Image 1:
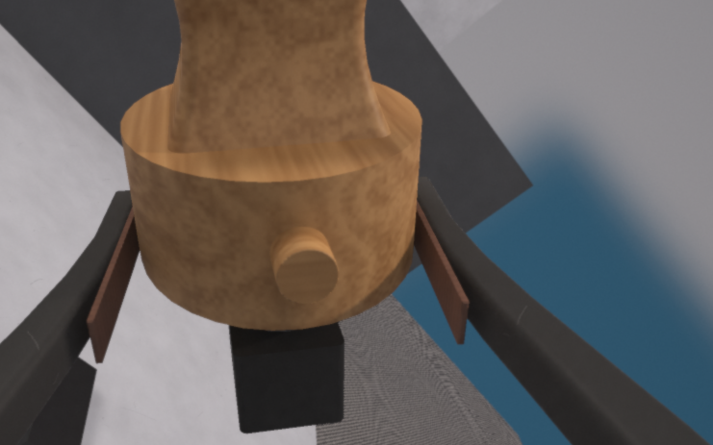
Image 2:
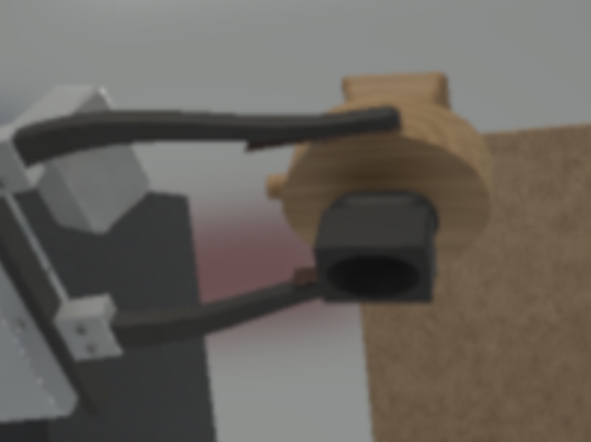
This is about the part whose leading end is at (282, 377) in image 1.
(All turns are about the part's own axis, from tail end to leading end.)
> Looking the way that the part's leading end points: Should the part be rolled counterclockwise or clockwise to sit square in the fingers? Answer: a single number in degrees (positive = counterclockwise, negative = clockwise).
-6
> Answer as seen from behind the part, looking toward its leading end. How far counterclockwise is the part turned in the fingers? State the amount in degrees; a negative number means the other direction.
6
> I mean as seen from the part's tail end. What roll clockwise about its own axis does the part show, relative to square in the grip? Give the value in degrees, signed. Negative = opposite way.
-6
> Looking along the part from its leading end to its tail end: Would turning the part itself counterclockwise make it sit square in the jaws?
Yes
